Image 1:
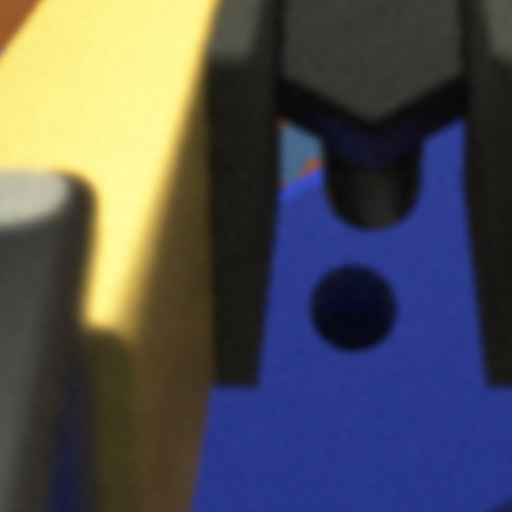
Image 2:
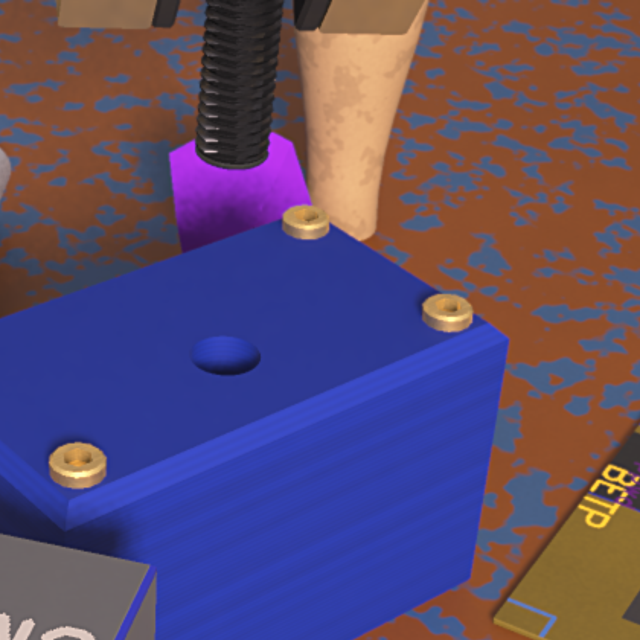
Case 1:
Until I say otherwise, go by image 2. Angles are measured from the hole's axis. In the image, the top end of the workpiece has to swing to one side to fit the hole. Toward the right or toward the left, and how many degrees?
Toward the left, 2.1°
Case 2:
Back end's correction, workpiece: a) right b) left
b
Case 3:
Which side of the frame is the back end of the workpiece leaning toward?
Right
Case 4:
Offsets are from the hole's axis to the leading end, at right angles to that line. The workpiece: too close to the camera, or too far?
Too close
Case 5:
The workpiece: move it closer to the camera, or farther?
Farther
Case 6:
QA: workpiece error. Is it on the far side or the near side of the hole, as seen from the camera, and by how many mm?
Near side, 1.9 mm
